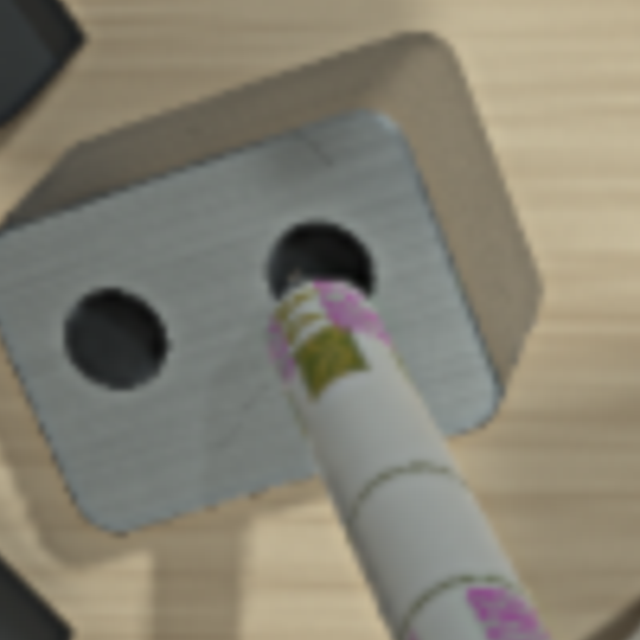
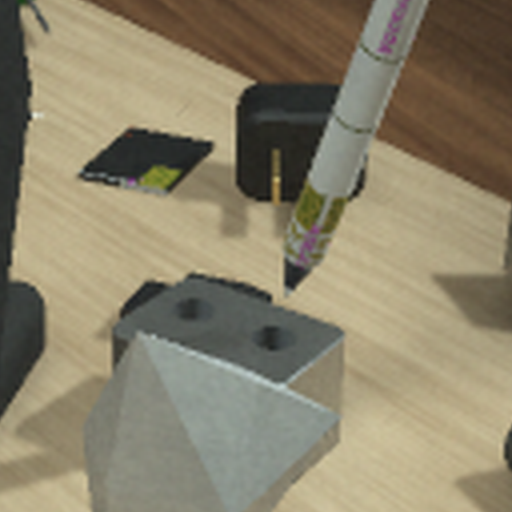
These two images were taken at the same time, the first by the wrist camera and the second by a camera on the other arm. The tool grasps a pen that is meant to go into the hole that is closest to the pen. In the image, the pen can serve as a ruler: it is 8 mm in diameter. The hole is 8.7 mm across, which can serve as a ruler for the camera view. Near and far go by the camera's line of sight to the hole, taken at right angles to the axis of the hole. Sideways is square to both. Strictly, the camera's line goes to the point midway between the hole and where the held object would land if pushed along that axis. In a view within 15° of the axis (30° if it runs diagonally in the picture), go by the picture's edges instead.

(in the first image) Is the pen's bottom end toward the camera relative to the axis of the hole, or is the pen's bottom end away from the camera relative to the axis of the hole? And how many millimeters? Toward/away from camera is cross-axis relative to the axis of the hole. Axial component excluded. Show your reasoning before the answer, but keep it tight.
The first image: leading end at (295, 278), hole at (320, 274)
The second image: leading end at (286, 295), hole at (273, 338)
Let g be the gap along the axis, d the offset away from the first image's camera, and s the offset to the right in the first image
s ≈ -1.5 mm
In the first image it looks 1.2 mm out along the axis: 0.41 g + 0.91 d + 0.01 s = 1.2
In the second image it looks 7.7 mm out along the axis: 0.87 g - 0.06 d - 0.49 s = 7.7
Solving: g = 7.9 mm, d = -2.2 mm
Answer: toward, 2.2 mm
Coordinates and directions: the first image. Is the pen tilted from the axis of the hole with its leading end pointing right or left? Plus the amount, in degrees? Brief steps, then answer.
Leading end at (295, 278)
50 mm back along its center line: (433, 566)
If it were straight, that would be at (109, 579)
The difference has a component of 270.3 px right
At about 17.02 px/mm, that's 270.3 / 17.02 = 15.9 mm
Its rear end leans asin(15.9 / 50) = 19° that way, so its leading end points left
Answer: left, 19°
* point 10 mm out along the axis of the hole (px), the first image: (291, 321)
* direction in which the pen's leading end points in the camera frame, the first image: [-0.33, -0.48, 0.81]
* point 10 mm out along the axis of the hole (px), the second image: (275, 289)
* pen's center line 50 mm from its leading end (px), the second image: (366, 91)
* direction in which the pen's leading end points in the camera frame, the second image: [-0.24, 0.78, 0.58]
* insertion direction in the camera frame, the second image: [-0.02, 0.95, 0.32]
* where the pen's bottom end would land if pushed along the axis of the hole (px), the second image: (284, 334)
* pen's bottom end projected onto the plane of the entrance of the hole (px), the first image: (318, 242)
